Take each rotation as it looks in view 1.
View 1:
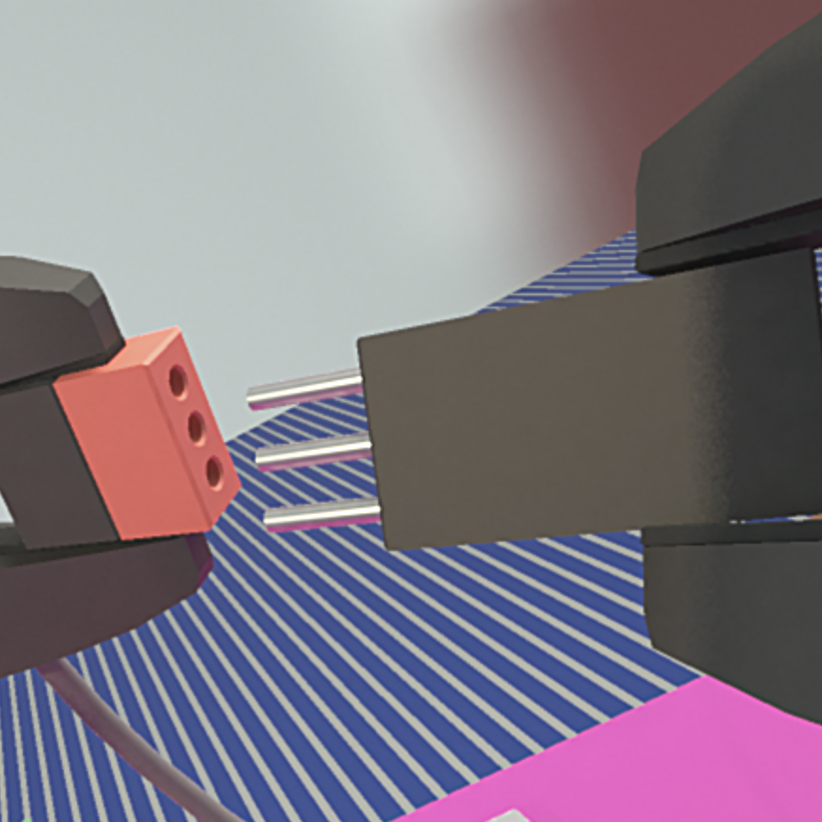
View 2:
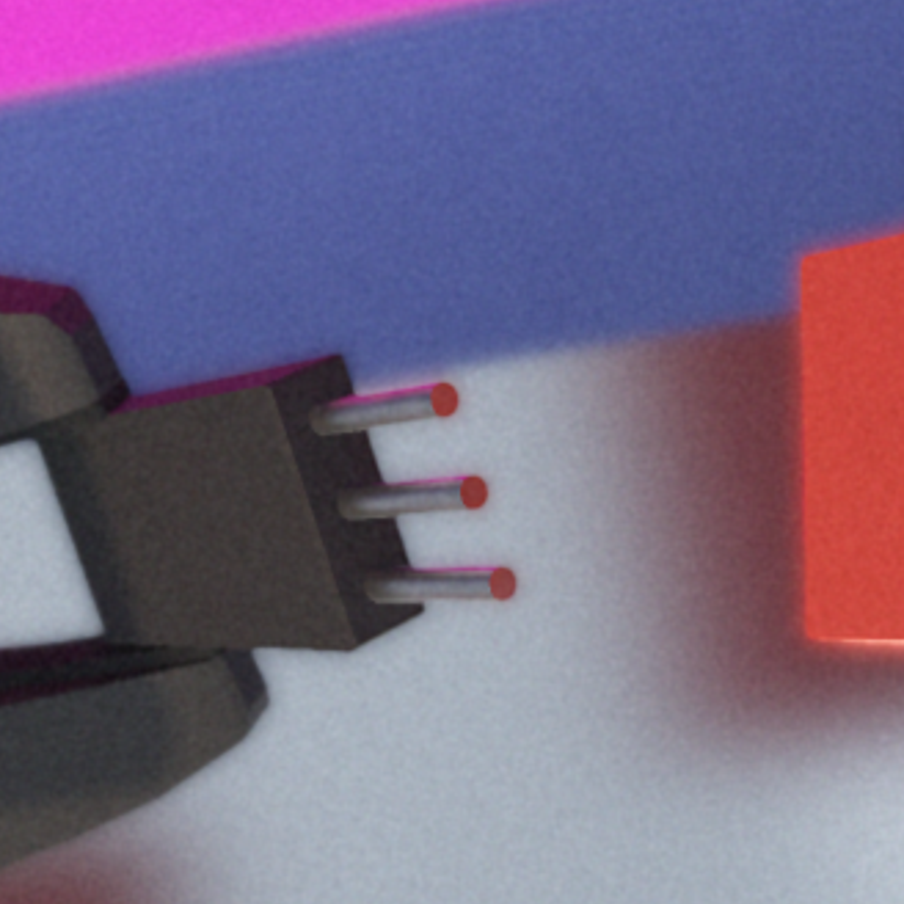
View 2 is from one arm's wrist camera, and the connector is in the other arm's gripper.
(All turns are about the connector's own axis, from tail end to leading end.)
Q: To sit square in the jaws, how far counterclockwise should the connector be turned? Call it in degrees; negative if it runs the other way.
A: -10

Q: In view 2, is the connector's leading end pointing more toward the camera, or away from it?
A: toward

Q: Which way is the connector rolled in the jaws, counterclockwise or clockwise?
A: counterclockwise
